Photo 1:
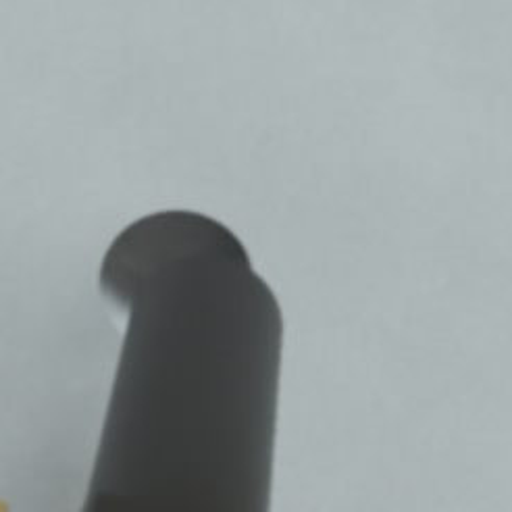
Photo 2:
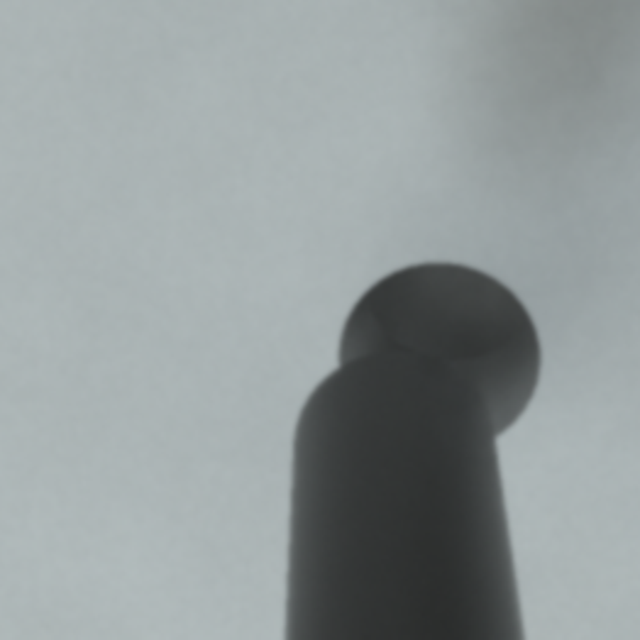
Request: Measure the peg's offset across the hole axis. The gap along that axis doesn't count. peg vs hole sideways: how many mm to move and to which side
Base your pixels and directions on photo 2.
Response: 2.4 mm, right

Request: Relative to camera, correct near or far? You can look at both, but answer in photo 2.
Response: Near

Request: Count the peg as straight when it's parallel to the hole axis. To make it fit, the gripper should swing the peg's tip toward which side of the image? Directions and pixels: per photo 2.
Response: Right

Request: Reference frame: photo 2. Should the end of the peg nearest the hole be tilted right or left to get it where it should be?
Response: right

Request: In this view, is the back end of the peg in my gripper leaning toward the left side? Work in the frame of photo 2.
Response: No
